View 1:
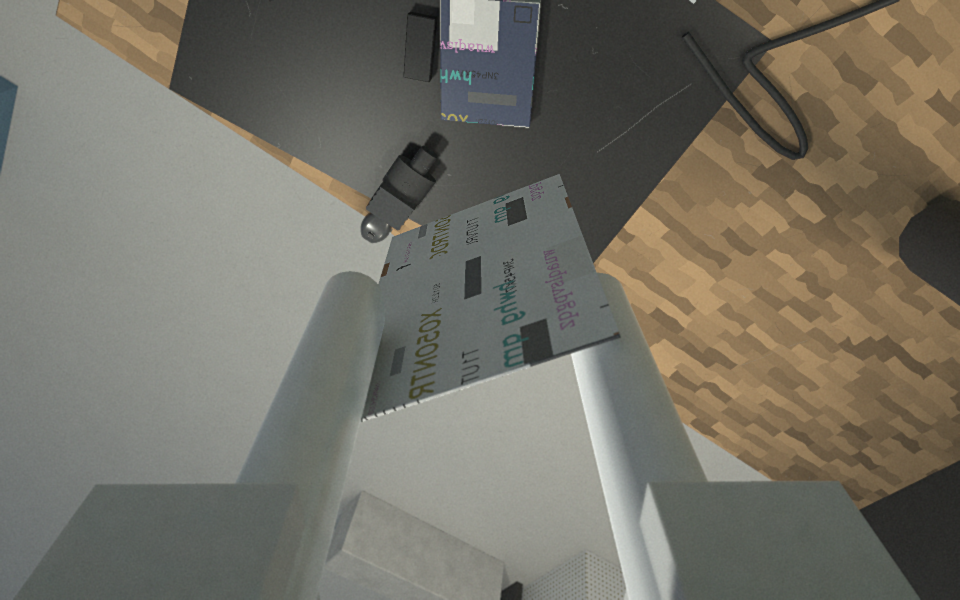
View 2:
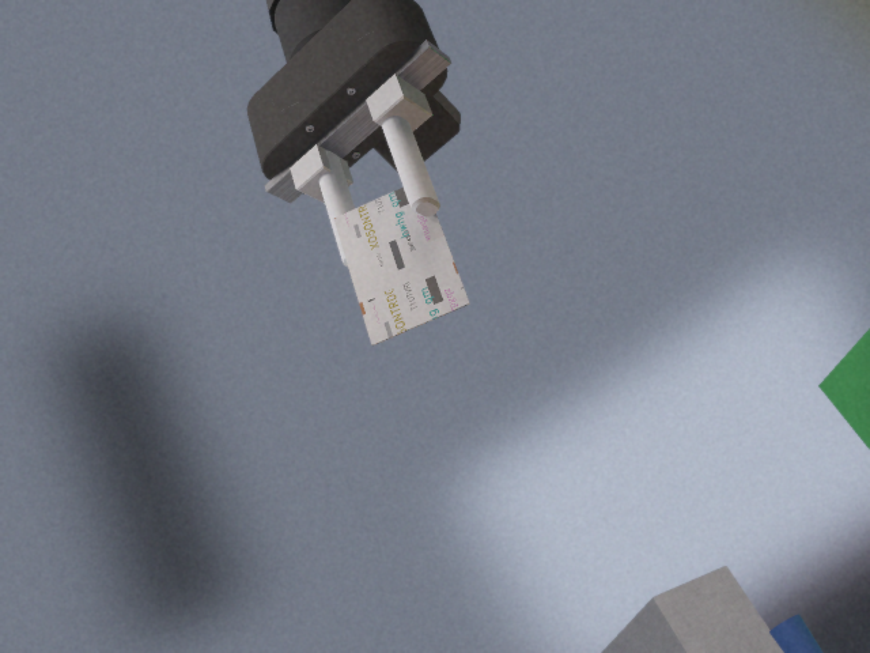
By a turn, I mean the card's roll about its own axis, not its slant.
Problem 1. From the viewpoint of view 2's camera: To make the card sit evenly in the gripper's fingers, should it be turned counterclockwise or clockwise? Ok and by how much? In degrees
22° counterclockwise
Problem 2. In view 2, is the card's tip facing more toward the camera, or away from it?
Toward
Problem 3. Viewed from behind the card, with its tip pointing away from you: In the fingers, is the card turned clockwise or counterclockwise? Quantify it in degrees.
22° counterclockwise
